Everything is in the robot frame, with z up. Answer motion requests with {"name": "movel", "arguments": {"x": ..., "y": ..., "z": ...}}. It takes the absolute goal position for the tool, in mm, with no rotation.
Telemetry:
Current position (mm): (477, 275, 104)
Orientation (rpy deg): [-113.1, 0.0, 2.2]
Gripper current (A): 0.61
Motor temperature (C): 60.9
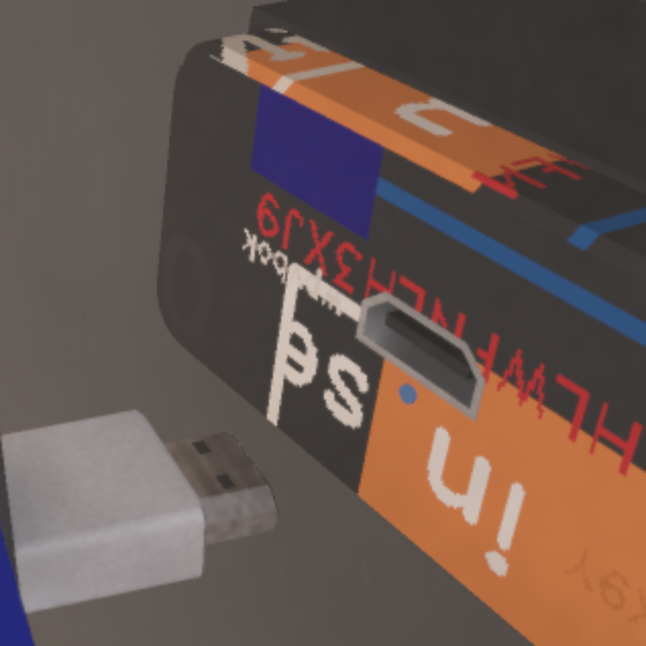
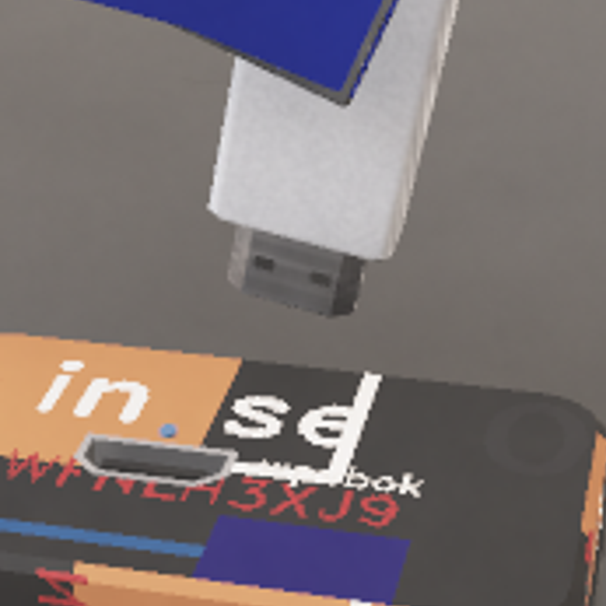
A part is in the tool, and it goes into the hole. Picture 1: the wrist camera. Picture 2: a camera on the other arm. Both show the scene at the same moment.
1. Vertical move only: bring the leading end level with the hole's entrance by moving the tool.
{"name": "movel", "arguments": {"x": 477, "y": 275, "z": 94}}
